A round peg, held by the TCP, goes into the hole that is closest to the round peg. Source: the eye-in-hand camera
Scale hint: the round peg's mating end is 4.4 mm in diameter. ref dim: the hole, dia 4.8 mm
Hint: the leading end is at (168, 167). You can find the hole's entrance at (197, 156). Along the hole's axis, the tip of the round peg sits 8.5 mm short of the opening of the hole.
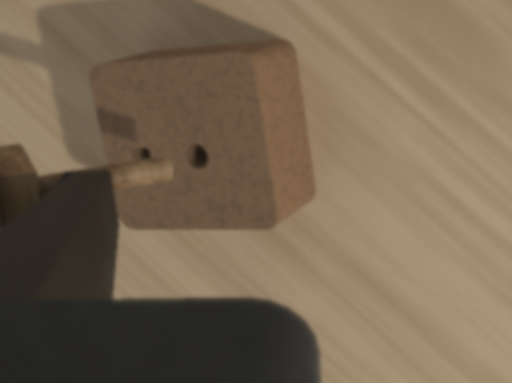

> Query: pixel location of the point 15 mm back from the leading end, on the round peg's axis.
(86, 181)

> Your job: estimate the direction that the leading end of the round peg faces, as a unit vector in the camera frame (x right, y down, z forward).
[0.81, -0.19, 0.56]

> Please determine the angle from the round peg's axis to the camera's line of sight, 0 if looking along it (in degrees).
68

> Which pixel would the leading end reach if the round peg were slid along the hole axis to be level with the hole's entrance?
(193, 156)

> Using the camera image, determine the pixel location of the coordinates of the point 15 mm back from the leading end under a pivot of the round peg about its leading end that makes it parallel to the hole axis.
(117, 191)

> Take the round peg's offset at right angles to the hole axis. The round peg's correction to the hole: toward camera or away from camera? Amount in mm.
Toward camera, 1 mm.

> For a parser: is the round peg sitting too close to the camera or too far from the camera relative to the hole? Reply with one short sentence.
It is too far from the camera.

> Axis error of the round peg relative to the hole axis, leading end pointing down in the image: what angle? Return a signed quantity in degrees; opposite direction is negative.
15

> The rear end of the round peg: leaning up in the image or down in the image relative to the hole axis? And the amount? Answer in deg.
15 degrees up

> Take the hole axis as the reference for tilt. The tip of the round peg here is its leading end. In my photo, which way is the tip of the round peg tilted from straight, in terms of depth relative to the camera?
Toward the camera

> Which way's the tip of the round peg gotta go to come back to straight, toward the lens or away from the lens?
Away

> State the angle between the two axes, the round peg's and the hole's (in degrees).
33
